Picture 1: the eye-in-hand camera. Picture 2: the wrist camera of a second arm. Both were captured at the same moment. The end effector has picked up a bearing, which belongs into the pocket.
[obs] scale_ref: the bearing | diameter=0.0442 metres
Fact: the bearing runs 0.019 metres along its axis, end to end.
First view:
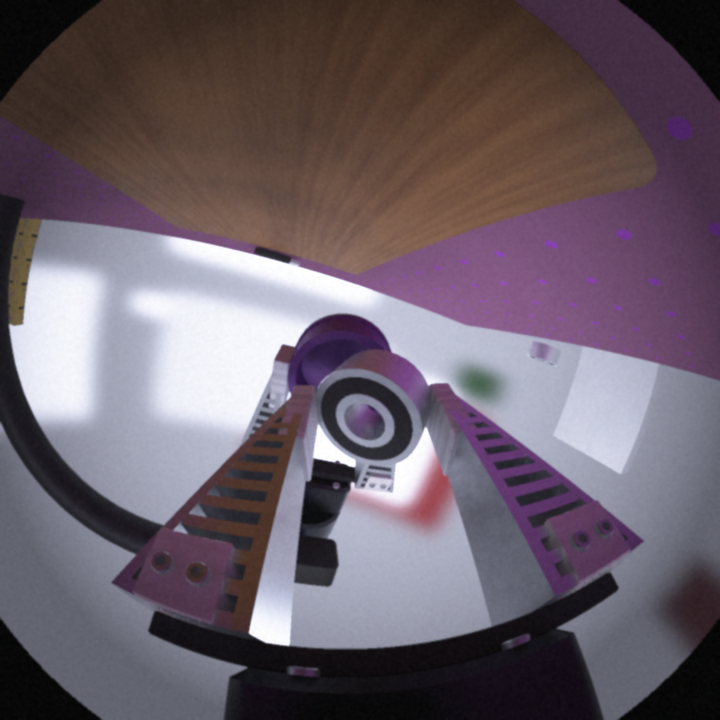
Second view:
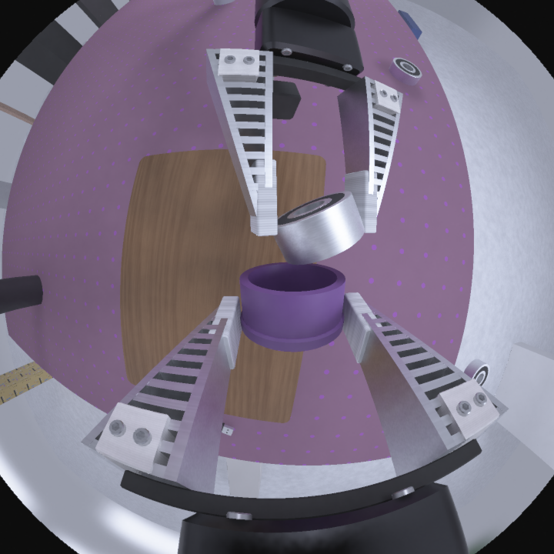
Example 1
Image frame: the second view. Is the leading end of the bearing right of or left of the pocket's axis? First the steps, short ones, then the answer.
Leading end at (323, 241), pocket at (292, 274)
Gap along the axis ≈ 16.0 mm
Pushed straight in, it lands at (322, 271)
Its miss has a component of 30.0 px right
Scale that way ≈ 1.93 px/mm
Offset = 30.0 / 1.93 = 15.5 mm
Answer: right

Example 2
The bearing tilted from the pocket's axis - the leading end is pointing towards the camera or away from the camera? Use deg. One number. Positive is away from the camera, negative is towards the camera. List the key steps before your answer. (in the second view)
If it were straight, the bearing would be seen about 82° from end-on
It's seen about 71° from end-on
Its tail end leans 82 - 71 = 11° towards the camera, so its leading end points away from the camera
Answer: +11

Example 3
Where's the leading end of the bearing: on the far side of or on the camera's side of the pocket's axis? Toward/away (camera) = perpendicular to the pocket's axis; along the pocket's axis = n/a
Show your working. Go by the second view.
The second view: leading end at (323, 241), pocket at (292, 274)
The first view: leading end at (381, 398), pocket at (341, 383)
Let g be the gap along the axis, d the offset away from the second view's camera, and s the offset to the right in the second view
s ≈ 15.5 mm
In the second view it looks 17.3 mm out along the axis: 0.95 g + 0.3 d - 0.02 s = 17.3
In the first view it looks 5.6 mm out along the axis: 0.48 g - 0.83 d + 0.3 s = 5.6
Solving: g = 16.0 mm, d = 8.1 mm
Answer: far side
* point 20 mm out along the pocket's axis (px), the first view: (340, 406)
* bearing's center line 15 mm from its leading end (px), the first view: (368, 416)
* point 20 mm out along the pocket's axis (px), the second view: (292, 235)
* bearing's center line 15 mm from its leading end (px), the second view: (312, 215)
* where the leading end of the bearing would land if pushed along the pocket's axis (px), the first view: (378, 380)
